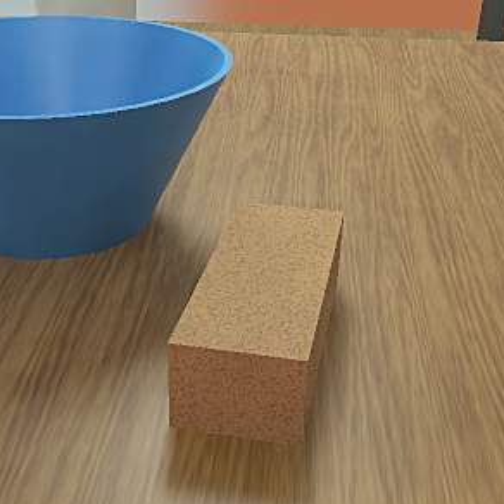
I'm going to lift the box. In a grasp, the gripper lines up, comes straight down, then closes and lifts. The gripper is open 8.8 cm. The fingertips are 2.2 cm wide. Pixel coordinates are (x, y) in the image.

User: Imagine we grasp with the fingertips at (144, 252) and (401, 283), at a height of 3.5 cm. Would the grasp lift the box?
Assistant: No.
